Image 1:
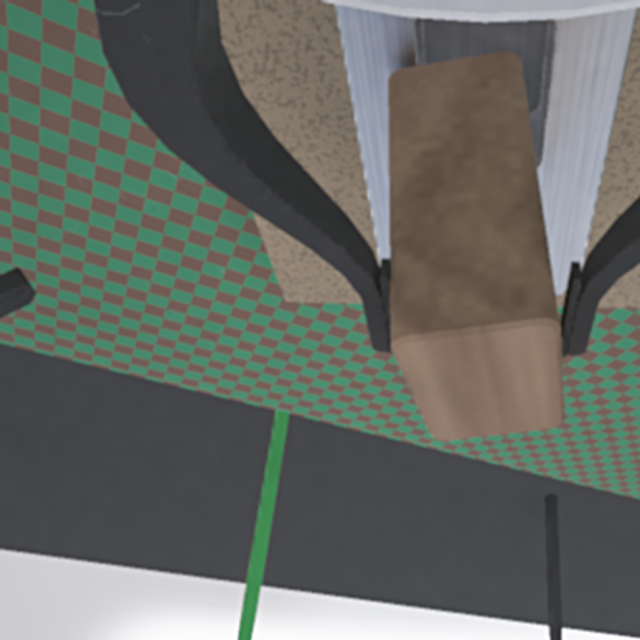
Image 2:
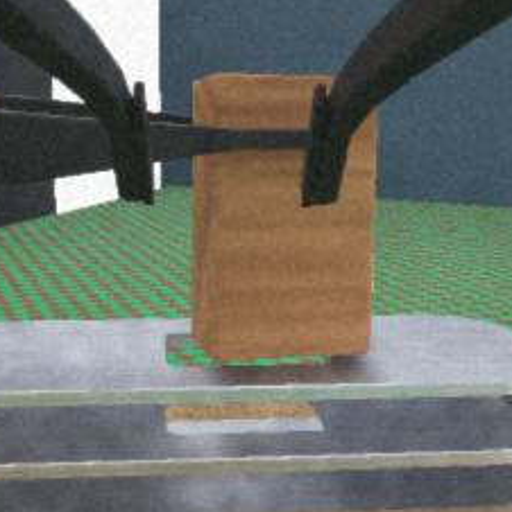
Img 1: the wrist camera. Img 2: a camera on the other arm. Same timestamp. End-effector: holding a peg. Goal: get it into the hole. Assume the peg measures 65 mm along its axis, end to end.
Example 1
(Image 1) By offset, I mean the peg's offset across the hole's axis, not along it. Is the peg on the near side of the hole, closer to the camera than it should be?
No
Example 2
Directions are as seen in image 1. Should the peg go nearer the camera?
Yes
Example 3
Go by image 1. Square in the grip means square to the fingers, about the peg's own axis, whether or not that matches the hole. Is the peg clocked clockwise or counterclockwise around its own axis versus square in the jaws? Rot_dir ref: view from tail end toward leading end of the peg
counterclockwise
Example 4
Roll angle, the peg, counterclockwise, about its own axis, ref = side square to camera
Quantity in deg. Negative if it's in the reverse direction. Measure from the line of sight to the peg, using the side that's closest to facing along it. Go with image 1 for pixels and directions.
5
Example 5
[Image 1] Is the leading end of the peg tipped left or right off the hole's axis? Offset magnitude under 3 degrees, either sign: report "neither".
left
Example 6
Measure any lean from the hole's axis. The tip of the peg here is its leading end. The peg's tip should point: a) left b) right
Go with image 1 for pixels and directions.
b
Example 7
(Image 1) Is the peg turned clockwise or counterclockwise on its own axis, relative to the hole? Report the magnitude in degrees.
counterclockwise, 8 degrees
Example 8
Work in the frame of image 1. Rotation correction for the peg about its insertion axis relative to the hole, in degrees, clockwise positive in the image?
+8
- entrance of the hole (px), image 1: x=483, y=100
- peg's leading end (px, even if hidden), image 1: x=465, y=135
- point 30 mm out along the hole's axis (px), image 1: x=481, y=206
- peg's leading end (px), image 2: x=278, y=345
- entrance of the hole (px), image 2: x=244, y=347
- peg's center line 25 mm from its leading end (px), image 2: x=280, y=244
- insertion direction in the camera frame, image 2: [-0.01, 0.98, 0.20]
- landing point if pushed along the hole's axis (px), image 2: x=278, y=351
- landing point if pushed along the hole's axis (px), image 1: x=466, y=130
